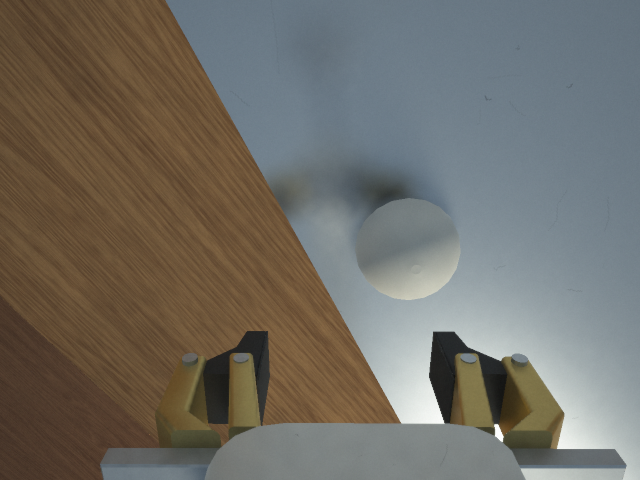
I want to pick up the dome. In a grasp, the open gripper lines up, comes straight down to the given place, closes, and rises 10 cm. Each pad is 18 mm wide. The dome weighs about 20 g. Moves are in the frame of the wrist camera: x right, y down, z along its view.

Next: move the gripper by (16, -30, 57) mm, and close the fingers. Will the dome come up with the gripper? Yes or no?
No

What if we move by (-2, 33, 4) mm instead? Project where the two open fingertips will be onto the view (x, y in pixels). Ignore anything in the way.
(264, 445) and (422, 445)

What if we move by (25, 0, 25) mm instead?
(339, 339) and (480, 339)

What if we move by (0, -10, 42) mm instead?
(279, 306) and (408, 306)

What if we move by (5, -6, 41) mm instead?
(290, 316) and (419, 316)
